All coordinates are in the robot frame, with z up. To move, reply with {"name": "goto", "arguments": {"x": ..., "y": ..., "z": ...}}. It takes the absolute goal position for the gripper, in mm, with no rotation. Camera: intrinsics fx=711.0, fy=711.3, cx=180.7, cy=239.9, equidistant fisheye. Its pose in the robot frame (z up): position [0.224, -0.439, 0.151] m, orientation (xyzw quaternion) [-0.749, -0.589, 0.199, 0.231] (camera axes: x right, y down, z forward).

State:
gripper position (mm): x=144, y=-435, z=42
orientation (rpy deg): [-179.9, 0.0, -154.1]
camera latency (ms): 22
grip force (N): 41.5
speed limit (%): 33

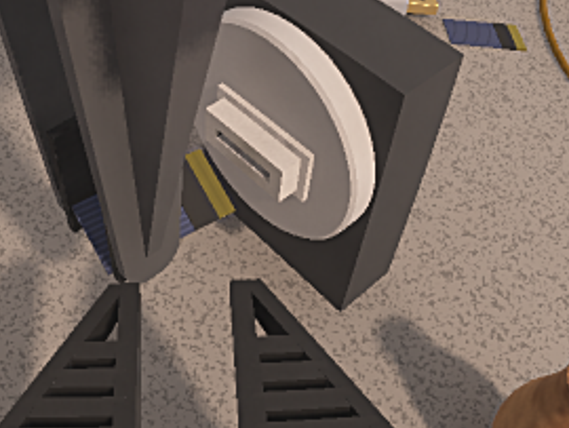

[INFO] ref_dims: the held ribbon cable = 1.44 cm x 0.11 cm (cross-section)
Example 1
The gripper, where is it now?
x=144, y=-435, z=42
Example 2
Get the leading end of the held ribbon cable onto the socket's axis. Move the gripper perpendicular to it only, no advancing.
{"name": "goto", "arguments": {"x": 144, "y": -435, "z": 45}}
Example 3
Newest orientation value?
[-179.9, 0.0, -154.1]
